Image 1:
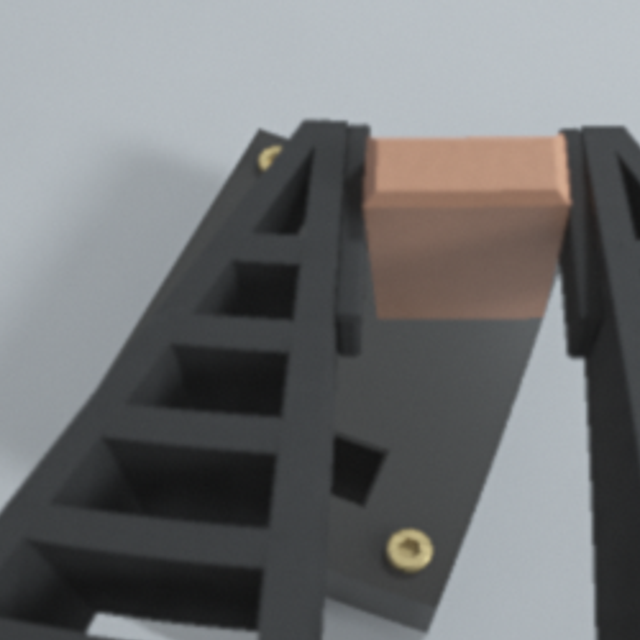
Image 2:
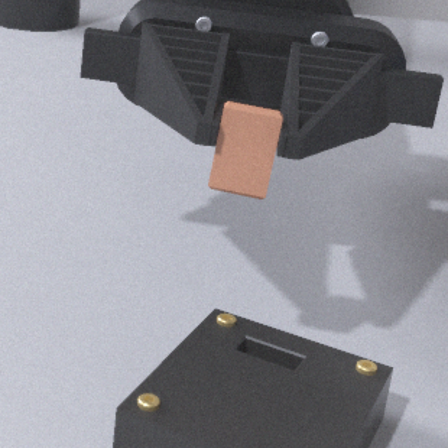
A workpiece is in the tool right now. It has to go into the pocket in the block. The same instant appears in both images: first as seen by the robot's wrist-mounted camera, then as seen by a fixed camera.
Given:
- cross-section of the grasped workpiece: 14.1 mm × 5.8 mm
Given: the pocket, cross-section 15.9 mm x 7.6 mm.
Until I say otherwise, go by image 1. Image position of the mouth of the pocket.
[312, 455]

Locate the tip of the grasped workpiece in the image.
[460, 292]

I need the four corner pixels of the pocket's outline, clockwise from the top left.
[265, 406], [385, 452], [362, 504], [239, 456]

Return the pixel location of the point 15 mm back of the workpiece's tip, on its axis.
[464, 210]

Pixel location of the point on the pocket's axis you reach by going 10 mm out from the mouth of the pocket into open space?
[310, 423]

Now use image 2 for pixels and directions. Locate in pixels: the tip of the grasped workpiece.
[236, 192]

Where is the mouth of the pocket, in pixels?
[269, 352]

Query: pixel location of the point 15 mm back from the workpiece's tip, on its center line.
[248, 133]

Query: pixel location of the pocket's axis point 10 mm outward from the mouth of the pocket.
[274, 318]

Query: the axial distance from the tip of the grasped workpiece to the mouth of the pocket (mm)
42.5

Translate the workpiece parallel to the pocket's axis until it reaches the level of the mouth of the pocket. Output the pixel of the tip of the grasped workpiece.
[216, 342]

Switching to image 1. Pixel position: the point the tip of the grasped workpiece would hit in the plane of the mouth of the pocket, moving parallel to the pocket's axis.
[426, 465]

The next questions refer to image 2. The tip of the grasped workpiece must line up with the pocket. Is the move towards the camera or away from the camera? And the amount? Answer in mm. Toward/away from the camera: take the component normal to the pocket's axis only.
0.2 mm towards

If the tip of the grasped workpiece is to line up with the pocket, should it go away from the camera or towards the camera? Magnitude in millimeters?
0.2 mm towards

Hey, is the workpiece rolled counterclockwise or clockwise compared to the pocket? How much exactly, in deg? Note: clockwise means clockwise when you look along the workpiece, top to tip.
19° counterclockwise

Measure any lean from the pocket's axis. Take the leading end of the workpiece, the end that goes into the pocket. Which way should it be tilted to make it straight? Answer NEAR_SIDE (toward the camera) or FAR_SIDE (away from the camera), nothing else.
FAR_SIDE

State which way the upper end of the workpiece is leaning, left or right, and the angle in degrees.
Right, 4 degrees

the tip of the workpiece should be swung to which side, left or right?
right
